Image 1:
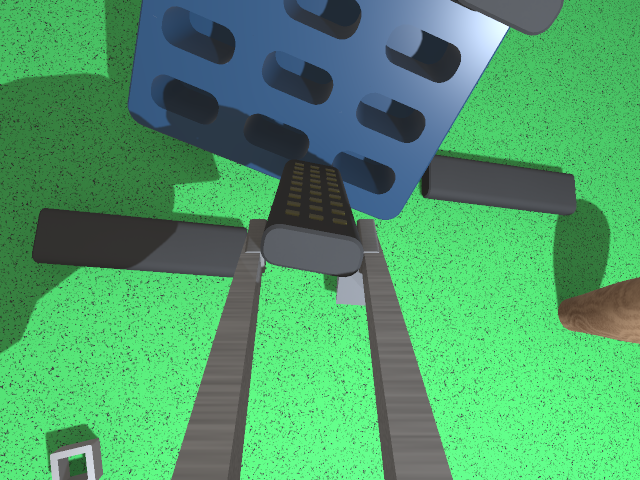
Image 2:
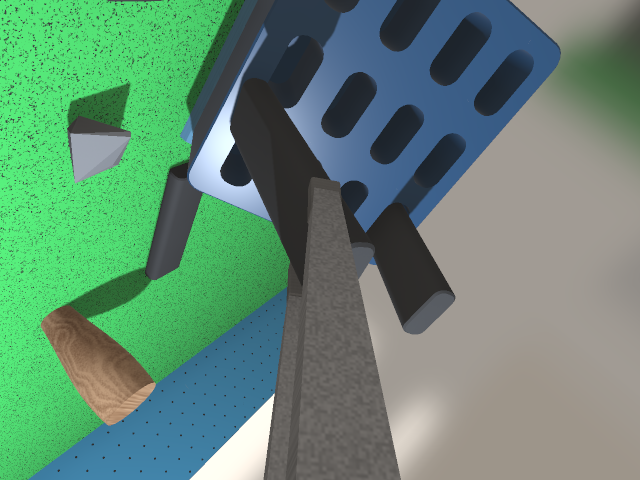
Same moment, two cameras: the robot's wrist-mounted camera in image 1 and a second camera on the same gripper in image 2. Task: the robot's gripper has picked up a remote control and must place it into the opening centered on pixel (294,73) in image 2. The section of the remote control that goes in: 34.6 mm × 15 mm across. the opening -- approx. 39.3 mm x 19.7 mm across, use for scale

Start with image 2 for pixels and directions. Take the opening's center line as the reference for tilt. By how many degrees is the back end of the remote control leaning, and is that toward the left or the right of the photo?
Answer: 11°, toward the right.
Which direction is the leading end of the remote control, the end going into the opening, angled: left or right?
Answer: left
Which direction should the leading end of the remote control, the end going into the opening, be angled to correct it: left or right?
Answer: right
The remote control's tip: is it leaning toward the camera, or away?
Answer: toward
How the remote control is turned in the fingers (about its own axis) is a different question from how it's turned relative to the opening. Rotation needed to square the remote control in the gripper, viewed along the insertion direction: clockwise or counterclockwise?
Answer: Counterclockwise
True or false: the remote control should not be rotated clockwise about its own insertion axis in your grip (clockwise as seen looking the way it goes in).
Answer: True
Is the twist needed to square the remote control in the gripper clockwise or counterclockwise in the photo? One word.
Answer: counterclockwise
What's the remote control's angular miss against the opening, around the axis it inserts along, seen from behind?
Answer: 11 degrees counterclockwise
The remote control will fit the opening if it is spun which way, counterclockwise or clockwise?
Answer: clockwise
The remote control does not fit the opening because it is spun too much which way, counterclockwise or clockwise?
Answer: counterclockwise
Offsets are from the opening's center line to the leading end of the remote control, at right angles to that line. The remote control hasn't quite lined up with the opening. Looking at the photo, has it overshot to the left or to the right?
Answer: It has overshot to the left.
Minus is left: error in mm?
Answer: -27.9 mm
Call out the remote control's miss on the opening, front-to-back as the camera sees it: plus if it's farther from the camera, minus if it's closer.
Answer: +11.9 mm
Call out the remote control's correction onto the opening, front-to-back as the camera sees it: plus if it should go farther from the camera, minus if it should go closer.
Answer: -11.9 mm
